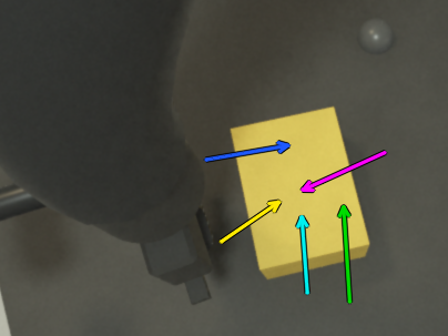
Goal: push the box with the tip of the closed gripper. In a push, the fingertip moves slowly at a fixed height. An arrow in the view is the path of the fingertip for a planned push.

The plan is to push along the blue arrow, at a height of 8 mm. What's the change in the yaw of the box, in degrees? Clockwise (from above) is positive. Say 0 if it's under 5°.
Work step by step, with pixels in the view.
The push goes from [206, 159] to [287, 145].
In the view, it goes mostly right.
The center of mass is at [299, 194]. Projected to the push's height, it's at [301, 200].
The push's line passes above the center of mass.
Pushing right, above the center of mass, turns it clockwise.
Answer: 36
